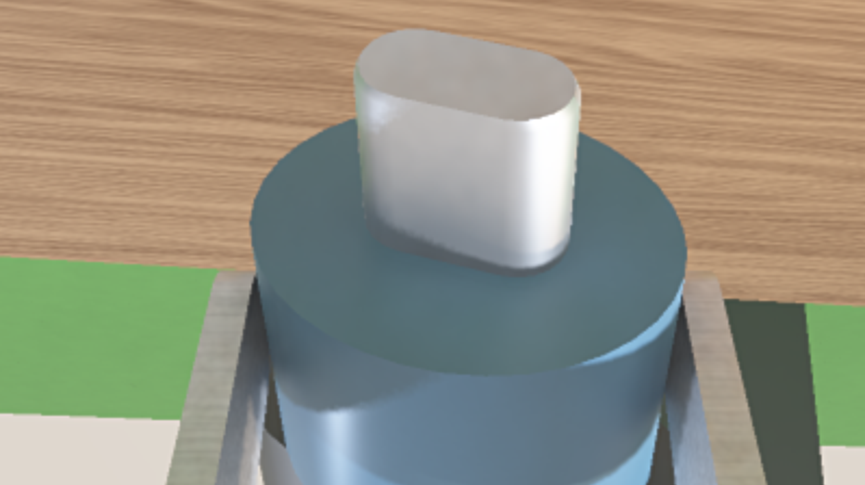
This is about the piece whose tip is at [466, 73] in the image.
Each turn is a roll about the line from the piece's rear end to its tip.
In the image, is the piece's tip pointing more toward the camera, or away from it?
Toward
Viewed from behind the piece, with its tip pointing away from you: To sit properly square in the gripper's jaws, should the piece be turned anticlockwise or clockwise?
Clockwise
